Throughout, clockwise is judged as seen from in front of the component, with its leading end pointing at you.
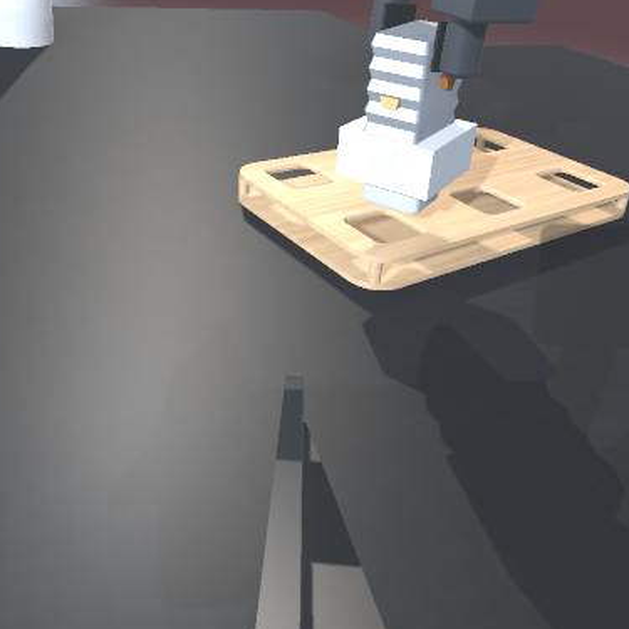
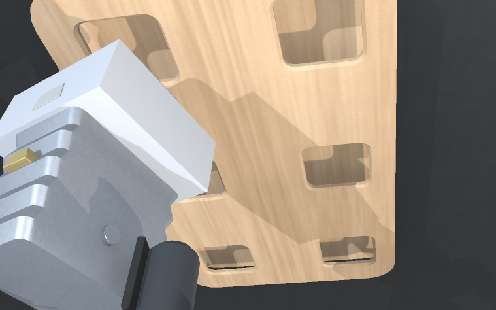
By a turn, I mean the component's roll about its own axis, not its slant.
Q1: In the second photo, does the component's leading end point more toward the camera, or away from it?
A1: away
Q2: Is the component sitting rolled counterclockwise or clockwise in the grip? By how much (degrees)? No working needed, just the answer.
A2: 30.0° clockwise
